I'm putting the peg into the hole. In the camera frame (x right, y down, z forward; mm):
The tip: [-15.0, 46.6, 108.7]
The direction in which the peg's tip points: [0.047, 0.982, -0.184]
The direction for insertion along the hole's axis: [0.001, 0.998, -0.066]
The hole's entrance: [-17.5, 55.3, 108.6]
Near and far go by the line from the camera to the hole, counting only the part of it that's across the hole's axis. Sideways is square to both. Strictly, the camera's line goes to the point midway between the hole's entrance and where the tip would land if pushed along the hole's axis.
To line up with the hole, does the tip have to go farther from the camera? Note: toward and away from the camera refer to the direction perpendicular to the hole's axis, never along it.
yes
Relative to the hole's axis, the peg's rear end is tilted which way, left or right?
left
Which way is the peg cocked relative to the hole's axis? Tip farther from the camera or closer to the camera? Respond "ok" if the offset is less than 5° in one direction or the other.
closer
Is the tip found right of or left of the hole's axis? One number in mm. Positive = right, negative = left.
+2.4
